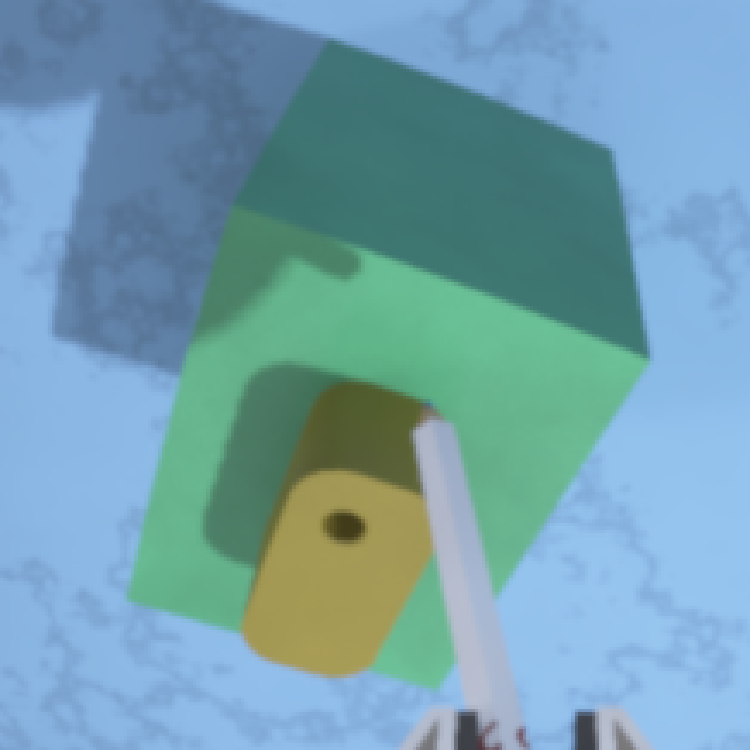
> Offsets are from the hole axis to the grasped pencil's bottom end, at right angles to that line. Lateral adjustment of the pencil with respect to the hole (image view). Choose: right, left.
Left
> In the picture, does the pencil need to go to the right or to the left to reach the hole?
It needs to go to the left.
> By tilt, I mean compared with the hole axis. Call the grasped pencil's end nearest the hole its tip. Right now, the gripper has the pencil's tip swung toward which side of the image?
Left
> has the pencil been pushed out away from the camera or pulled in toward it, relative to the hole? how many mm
pulled in toward the camera, 35.5 mm
